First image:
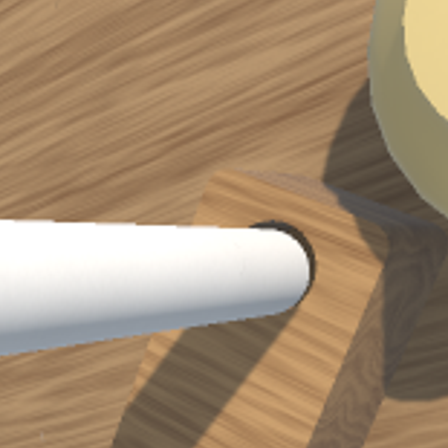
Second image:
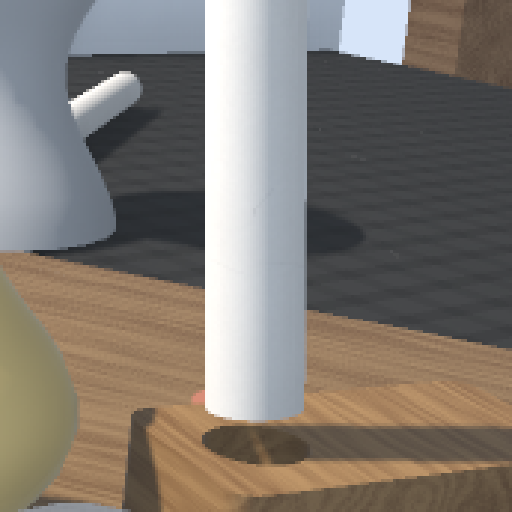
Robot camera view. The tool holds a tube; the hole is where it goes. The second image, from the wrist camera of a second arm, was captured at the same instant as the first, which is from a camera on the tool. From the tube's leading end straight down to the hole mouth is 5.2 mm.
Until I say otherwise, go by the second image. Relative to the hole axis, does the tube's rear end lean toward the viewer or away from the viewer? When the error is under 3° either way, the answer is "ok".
Away

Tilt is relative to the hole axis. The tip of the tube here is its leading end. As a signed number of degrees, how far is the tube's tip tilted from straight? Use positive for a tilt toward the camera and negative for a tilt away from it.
+3.7°

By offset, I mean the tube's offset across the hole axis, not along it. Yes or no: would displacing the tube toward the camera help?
Yes

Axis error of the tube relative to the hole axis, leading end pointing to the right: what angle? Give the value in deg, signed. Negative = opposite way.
6.2

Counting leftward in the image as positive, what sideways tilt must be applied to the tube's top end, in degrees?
-6.2°
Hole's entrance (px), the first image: [270, 267]
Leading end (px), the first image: [265, 272]
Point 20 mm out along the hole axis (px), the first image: [215, 269]
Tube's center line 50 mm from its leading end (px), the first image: [146, 279]
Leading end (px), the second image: [254, 407]
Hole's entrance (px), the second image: [256, 444]
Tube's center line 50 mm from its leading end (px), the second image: [256, 67]
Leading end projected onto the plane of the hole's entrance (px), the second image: [250, 440]
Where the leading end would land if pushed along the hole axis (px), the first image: [279, 271]

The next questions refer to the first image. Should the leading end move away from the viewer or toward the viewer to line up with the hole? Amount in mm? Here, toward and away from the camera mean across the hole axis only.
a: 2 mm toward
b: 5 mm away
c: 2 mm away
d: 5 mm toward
c

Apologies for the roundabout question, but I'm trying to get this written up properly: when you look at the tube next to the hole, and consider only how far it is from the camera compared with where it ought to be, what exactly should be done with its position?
Move it farther from the camera
